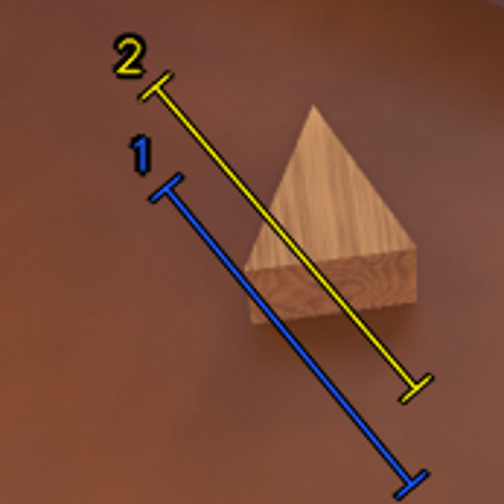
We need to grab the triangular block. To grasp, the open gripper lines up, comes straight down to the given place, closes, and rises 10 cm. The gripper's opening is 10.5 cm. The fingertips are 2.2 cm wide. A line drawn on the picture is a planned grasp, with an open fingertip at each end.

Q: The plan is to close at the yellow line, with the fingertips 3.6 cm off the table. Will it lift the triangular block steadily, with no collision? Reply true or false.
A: false
